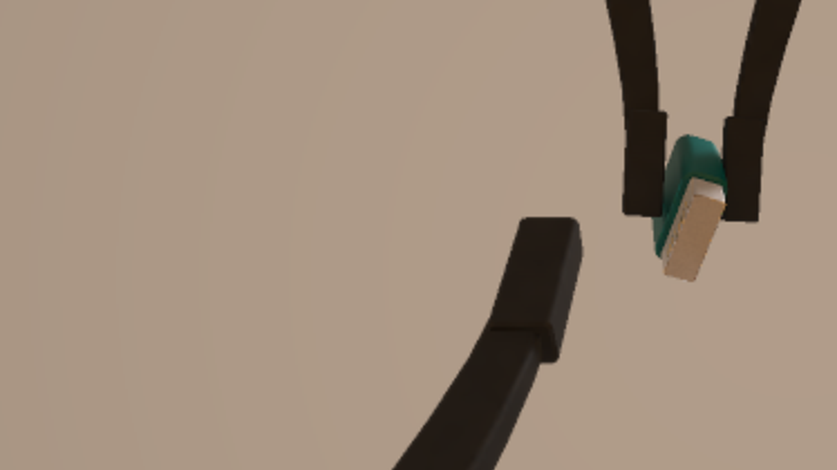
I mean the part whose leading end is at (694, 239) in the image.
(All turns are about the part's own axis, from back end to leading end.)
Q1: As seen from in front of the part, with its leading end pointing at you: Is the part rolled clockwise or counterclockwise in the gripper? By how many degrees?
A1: Clockwise, 14°
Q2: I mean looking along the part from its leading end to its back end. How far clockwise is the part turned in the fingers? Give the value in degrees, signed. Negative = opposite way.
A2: 14
